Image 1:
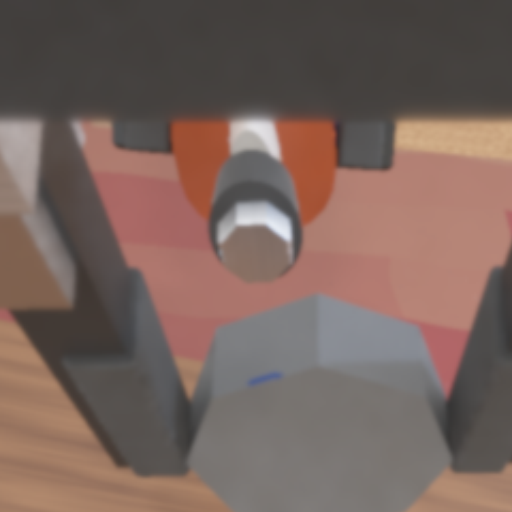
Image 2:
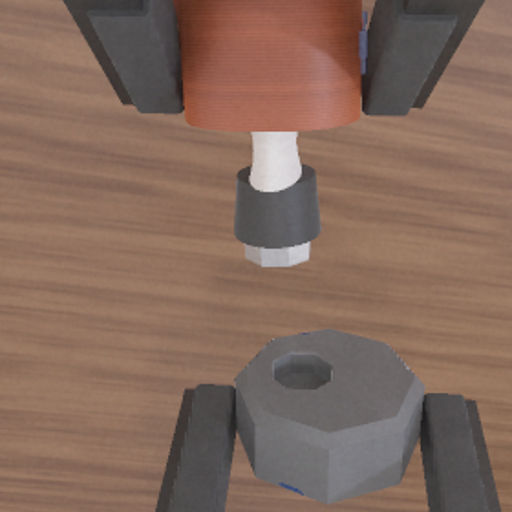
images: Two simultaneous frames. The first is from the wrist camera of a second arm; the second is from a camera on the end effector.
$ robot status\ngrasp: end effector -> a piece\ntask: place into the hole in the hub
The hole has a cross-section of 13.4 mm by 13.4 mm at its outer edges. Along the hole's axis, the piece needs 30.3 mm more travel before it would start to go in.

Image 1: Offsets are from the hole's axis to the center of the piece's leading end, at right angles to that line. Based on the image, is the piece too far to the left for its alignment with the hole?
Yes
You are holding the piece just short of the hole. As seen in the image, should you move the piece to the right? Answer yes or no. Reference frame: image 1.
Yes
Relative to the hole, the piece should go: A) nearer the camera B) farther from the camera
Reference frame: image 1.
B
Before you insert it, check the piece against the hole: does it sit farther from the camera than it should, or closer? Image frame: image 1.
Closer
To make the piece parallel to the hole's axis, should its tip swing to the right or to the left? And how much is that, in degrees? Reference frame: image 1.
left, 1°
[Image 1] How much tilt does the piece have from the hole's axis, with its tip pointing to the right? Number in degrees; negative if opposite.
+1
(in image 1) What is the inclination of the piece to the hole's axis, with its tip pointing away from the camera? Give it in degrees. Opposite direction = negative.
-3
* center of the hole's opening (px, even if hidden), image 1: (283, 391)
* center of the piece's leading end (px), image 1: (255, 254)
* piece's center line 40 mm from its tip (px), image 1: (255, 131)
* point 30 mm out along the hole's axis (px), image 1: (284, 269)
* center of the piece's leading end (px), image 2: (278, 254)
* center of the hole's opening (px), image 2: (302, 369)
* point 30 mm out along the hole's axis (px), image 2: (304, 250)
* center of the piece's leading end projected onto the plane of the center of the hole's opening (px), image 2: (278, 377)
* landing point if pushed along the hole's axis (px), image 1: (251, 378)
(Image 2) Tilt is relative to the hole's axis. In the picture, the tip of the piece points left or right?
right
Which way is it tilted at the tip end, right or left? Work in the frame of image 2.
right
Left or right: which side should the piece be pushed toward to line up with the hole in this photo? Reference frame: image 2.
right
